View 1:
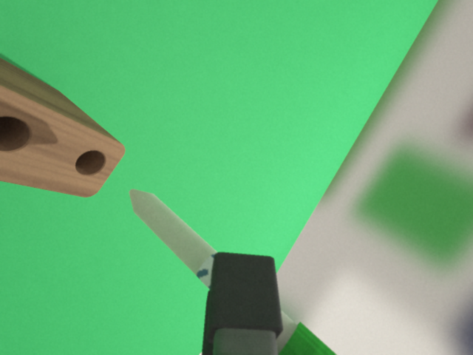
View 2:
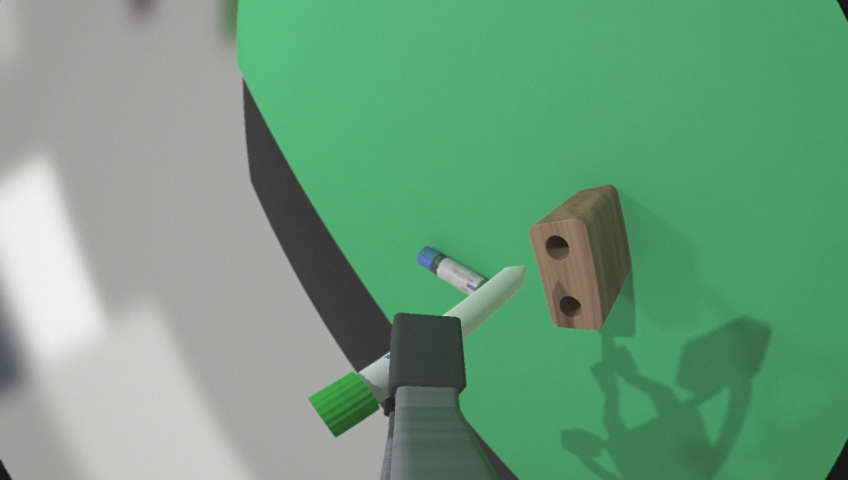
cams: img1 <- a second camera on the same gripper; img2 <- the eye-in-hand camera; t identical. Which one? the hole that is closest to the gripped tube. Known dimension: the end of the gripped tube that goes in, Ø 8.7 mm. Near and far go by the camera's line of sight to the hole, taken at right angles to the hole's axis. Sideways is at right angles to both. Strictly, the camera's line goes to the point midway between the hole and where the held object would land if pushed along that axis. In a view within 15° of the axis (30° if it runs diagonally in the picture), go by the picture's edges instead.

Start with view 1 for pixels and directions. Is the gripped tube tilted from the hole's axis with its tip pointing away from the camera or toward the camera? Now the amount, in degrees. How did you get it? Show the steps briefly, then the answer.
Tip at (131, 191)
50 mm back along its center line: (237, 293)
If it were straight, that would be at (237, 292)
The difference has a component of 0.1 px toward the camera
At about 0.68 px/mm, that's 0.1 / 0.68 = 0.1 mm
Its tail end leans asin(0.1 / 50) = 0° that way
Final answer: 0°

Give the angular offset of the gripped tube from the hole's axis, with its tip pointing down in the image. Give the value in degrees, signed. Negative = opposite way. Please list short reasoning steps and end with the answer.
Tip at (131, 191)
50 mm back along its center line: (237, 293)
If it were straight, that would be at (237, 292)
The difference has a component of 0.6 px down in the image
At about 3.93 px/mm, that's 0.6 / 3.93 = 0.2 mm
Its tail end leans asin(0.2 / 50) = 0° that way
Final answer: 0

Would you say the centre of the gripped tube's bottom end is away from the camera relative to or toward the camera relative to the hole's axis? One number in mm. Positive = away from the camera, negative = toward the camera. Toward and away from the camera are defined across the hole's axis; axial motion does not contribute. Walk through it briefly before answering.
View 1: tip at (131, 191), hole at (91, 163)
View 2: tip at (524, 268), hole at (557, 248)
Let g be the gap along the axis, d the offset away from view 1's camera, and s the offset downward in view 1
s ≈ -2.9 mm
In view 1 it looks 15.4 mm out along the axis: 0.65 g + 0.76 d + 0.01 s = 15.4
In view 2 it looks 13.0 mm out along the axis: 0.57 g - 0.67 d - 0.48 s = 13.0
Solving: g = 22.1 mm, d = 1.4 mm
Final answer: +1.4
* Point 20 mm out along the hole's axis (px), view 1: (120, 192)
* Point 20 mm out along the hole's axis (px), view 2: (533, 271)
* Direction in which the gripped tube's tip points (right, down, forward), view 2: [0.74, -0.35, 0.58]
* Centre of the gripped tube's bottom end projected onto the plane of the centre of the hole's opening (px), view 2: (551, 243)
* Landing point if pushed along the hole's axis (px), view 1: (99, 160)

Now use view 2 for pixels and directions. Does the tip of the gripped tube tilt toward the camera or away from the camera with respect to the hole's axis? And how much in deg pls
0°
